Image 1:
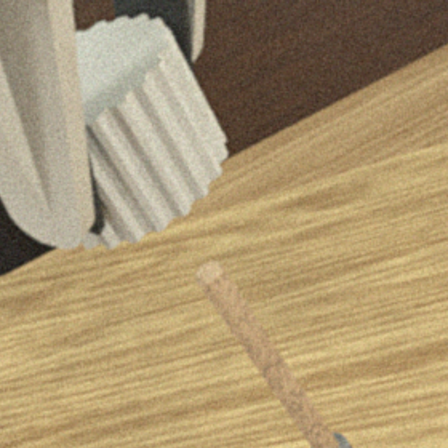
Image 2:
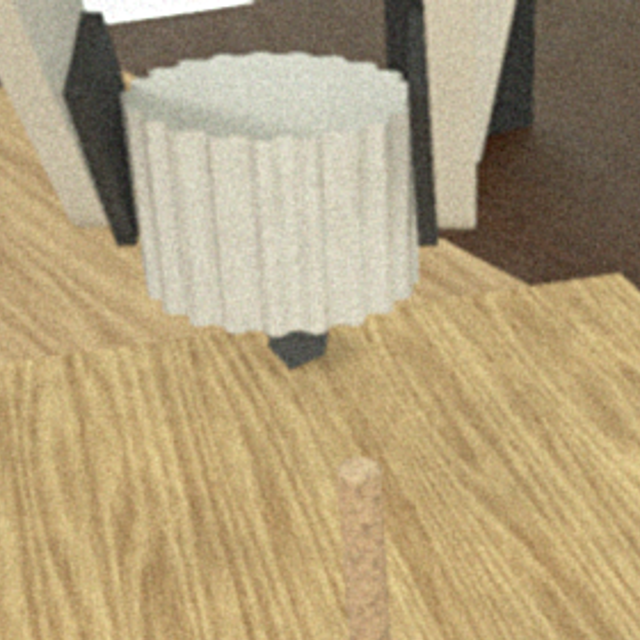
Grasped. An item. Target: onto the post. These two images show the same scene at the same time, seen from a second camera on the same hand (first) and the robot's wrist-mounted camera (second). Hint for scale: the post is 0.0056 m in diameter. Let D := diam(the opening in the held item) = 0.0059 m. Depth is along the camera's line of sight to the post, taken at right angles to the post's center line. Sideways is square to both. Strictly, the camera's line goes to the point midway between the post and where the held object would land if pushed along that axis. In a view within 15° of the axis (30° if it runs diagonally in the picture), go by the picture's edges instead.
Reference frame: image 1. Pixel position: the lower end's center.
(142, 182)
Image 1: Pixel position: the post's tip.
(207, 270)
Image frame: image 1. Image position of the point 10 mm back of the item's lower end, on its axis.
(110, 130)
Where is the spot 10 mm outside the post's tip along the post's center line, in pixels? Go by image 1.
(182, 232)
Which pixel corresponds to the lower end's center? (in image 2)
(283, 275)
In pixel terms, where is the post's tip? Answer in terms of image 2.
(358, 467)
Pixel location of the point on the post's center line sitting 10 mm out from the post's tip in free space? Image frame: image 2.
(353, 395)
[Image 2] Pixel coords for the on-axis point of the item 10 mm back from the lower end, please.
(277, 185)
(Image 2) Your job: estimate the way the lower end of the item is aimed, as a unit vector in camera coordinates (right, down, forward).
[-0.03, 0.81, 0.58]
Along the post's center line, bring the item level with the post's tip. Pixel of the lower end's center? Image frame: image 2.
(304, 492)
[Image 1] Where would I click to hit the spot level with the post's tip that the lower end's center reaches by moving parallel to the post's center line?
(220, 296)
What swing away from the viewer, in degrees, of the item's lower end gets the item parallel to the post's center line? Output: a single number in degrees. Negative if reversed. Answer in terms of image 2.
-1.1
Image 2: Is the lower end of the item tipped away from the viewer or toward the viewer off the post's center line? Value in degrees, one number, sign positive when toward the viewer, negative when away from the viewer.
-1.1
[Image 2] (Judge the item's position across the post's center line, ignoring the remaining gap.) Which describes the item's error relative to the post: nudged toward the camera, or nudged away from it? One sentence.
It's nudged toward the camera.
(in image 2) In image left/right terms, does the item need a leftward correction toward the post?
No
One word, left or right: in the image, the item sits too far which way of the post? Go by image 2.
left
